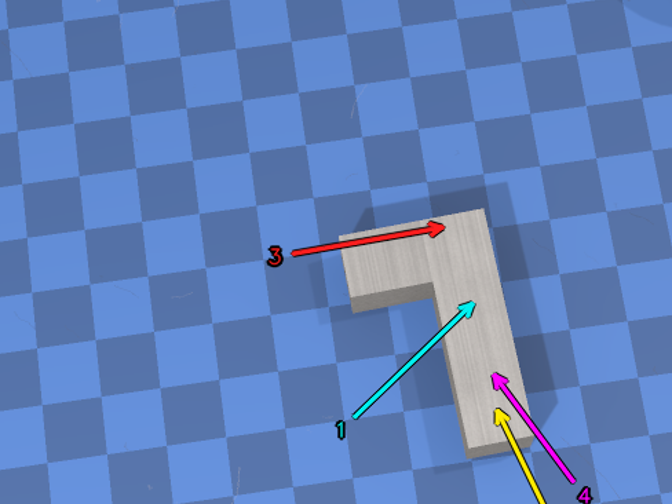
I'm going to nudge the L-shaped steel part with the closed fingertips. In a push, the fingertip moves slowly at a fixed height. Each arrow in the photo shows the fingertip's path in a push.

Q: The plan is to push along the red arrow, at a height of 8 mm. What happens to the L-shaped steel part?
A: It slides, and turns clockwise by about 30° (seen from above).
